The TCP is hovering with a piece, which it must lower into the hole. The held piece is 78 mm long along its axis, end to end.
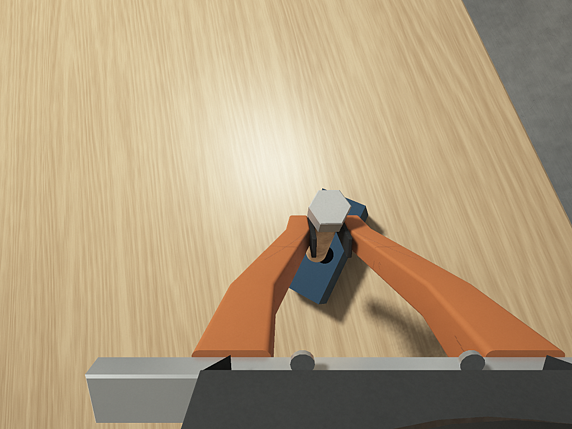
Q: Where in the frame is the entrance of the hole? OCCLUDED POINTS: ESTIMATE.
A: [324, 254]
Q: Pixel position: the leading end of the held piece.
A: [316, 252]
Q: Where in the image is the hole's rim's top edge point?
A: [324, 245]
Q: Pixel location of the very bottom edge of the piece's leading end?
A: [316, 261]
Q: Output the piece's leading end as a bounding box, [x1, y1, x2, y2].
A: [307, 244, 324, 261]
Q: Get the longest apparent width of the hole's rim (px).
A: 18
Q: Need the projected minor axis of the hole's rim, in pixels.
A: 17
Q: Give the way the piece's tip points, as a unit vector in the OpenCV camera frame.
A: [0.00, 0.38, 0.92]
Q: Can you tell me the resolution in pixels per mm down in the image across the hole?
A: 1.3
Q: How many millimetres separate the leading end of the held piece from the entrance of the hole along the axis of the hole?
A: Unclear when looking along the axis: probably 30 to 58 mm. A side view would help.
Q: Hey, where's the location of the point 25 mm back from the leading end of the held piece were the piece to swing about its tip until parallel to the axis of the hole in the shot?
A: [307, 247]
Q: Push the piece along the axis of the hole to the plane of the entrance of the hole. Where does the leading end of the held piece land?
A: [326, 259]
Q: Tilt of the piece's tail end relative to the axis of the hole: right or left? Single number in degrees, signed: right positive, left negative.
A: 17
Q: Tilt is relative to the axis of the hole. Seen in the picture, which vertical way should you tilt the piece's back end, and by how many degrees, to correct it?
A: Down, 8°
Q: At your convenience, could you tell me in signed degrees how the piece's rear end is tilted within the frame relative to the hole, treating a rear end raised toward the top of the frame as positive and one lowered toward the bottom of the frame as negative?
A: +8°
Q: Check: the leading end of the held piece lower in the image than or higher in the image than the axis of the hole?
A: Lower
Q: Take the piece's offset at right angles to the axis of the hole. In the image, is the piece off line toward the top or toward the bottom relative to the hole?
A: Toward the bottom
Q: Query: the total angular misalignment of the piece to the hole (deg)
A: 19
